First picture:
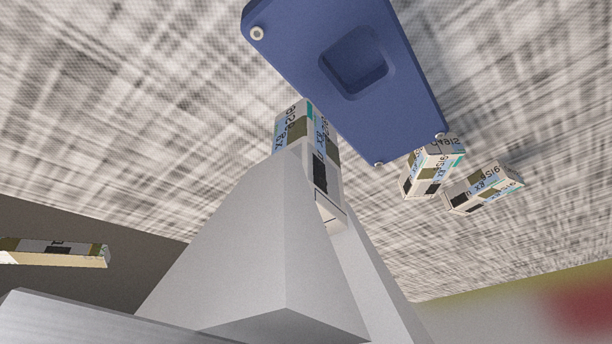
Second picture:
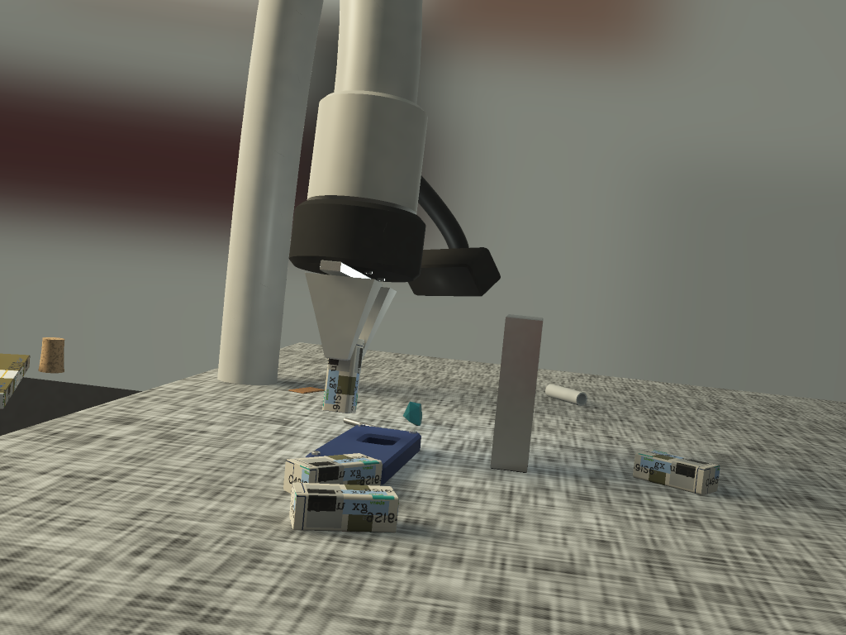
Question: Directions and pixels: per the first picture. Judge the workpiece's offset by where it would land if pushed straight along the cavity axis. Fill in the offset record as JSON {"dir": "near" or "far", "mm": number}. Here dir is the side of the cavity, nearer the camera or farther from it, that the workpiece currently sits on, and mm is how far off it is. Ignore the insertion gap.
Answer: {"dir": "far", "mm": 10.0}
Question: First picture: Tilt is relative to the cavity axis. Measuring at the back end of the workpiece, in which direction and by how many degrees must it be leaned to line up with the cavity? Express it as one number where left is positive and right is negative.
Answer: -3°
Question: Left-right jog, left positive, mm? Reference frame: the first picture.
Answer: -24.8 mm
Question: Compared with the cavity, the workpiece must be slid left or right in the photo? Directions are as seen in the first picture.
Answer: Right
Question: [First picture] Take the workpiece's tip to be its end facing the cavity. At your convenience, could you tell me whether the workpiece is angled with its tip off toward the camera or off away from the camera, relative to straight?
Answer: Away
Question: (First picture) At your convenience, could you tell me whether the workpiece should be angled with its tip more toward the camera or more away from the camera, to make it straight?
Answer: Toward
